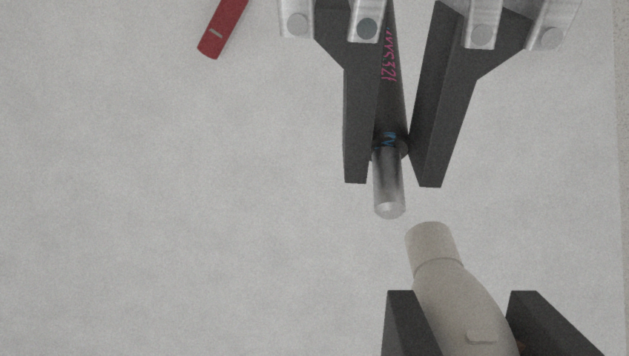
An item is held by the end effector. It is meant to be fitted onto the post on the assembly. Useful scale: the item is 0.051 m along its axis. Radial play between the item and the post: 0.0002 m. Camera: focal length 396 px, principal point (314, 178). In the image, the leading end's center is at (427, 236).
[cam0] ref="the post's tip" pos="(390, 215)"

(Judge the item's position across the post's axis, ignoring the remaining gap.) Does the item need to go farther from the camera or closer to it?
Closer to the camera, by 7.8 mm.
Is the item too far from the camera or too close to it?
Too far from the camera, by 7.8 mm.
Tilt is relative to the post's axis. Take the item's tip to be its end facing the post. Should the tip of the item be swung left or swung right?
It should be swung right.
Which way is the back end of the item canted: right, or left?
It's canted right.
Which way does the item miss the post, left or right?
right
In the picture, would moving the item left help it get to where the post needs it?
Yes
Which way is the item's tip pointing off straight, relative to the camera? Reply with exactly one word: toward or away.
away
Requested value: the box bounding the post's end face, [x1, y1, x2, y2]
[380, 210, 400, 219]
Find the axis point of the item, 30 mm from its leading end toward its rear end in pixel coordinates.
(458, 336)
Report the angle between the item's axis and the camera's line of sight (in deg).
51°
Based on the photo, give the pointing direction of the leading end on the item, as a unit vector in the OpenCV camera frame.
[-0.02, -0.65, 0.76]
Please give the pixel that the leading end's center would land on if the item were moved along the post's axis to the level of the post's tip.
(425, 225)
